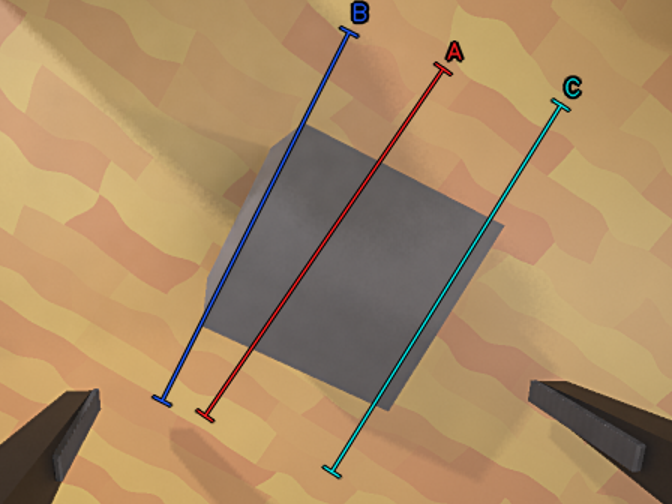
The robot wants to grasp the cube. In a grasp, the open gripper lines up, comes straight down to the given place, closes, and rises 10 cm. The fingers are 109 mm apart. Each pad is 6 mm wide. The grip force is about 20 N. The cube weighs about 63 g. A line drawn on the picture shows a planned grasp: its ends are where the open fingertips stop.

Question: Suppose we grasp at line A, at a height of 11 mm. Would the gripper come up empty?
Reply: No
